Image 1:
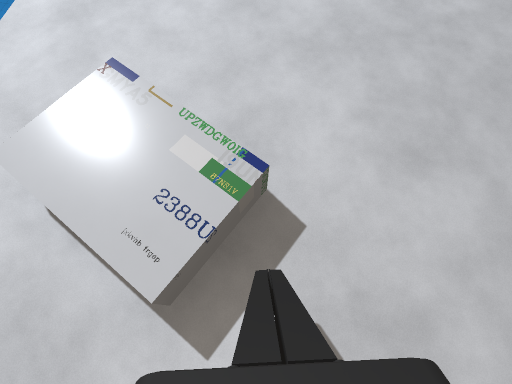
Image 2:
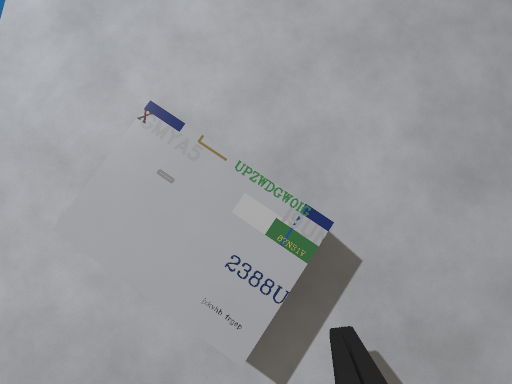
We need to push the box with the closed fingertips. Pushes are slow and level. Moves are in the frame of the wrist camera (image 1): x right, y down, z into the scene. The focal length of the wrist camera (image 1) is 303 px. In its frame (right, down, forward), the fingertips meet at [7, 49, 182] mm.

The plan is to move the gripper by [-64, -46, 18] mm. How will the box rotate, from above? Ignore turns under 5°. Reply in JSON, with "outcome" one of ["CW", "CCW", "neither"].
{"outcome": "neither"}

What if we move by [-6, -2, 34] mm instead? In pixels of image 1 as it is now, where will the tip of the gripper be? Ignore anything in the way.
[257, 257]

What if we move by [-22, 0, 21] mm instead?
[234, 264]
